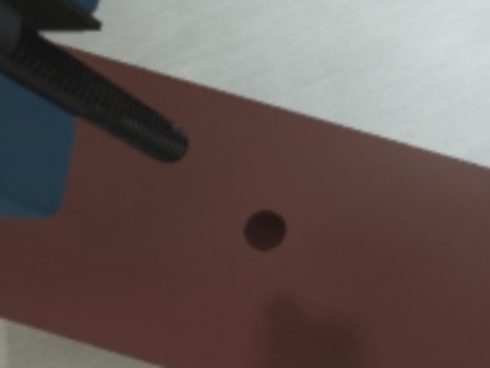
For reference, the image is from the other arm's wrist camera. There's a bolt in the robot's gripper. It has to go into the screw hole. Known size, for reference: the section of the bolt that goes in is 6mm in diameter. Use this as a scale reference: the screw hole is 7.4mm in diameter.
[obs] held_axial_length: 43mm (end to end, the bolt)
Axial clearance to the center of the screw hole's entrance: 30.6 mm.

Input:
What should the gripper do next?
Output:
Swing the bolt's rear end 2.4° toward the top of the picture, pivoting on its tip. Move the bolt 0.1 cm right and 0.4 cm toward the bottom of the picture. Then slide it straight in.
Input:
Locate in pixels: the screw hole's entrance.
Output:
(265, 230)
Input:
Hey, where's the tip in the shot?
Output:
(169, 144)
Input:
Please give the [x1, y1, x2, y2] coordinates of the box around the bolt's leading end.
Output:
[148, 124, 189, 164]
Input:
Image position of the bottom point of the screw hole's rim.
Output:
(263, 250)
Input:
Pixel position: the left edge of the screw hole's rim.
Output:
(243, 230)
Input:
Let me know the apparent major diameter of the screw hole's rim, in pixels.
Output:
43
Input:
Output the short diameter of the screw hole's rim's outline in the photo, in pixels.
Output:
40
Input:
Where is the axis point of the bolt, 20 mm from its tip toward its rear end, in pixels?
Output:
(81, 91)
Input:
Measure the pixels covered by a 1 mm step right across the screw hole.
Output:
5.7
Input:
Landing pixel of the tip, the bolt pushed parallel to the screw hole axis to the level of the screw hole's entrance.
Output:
(259, 206)
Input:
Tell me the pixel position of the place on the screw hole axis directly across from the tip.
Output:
(175, 173)
